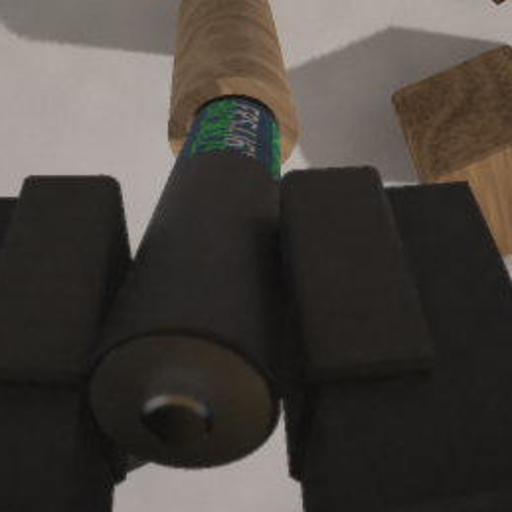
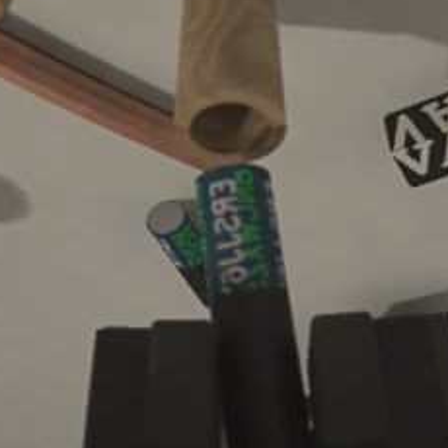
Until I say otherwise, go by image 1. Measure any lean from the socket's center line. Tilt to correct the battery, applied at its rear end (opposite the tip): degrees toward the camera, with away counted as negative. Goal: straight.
-17°
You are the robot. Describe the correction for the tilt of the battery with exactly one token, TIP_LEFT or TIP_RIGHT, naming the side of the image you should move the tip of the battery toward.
TIP_LEFT
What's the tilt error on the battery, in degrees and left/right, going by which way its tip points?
5° right
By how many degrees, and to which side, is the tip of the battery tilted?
5° to the right
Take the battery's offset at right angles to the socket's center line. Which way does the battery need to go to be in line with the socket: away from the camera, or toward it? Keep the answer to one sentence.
It needs to go away from the camera.
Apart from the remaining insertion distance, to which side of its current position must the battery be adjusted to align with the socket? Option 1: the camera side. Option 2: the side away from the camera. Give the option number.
2
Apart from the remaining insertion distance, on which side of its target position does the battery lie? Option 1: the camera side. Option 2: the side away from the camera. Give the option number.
1
